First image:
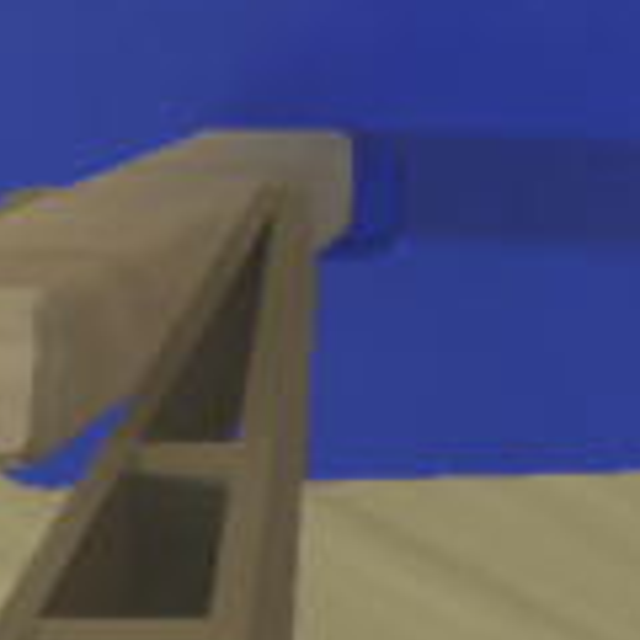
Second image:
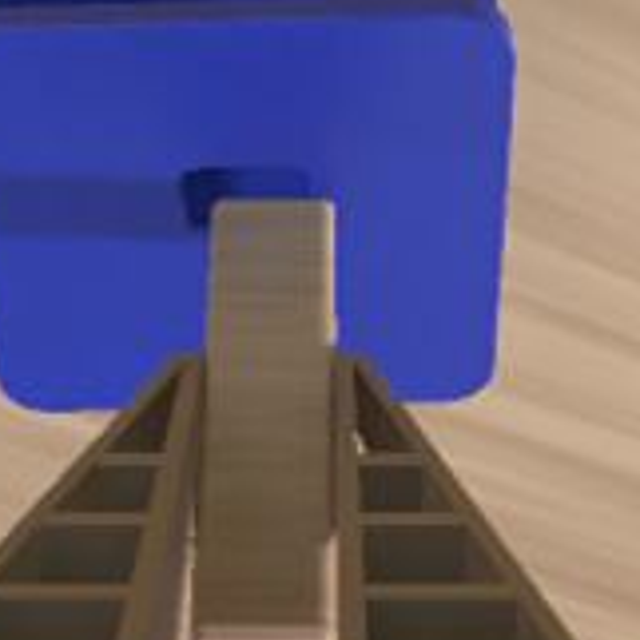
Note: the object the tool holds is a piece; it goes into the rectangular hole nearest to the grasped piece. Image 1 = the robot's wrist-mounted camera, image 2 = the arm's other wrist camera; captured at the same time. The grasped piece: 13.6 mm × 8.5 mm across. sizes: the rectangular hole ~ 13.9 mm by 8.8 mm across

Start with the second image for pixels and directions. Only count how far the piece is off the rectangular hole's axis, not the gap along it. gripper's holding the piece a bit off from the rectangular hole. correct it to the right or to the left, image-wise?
to the left
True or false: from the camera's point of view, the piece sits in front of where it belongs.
False
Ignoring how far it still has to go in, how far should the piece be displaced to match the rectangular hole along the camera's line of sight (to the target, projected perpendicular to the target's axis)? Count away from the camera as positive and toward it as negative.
-1.9 mm
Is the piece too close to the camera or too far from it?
Too far
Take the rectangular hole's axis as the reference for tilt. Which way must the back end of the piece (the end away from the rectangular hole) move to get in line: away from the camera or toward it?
Toward it
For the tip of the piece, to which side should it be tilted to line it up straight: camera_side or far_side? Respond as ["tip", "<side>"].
["tip", "far_side"]
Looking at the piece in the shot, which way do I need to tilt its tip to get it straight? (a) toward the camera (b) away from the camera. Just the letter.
b
